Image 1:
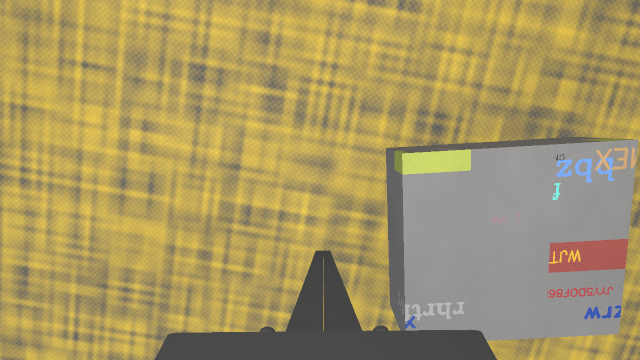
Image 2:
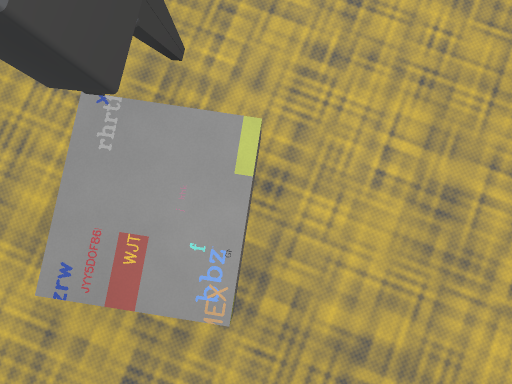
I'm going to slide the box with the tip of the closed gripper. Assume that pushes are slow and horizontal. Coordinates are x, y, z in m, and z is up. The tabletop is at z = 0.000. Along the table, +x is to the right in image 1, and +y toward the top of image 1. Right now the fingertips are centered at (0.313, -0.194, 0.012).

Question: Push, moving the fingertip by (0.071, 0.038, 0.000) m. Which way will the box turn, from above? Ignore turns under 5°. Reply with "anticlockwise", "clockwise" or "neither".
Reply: clockwise
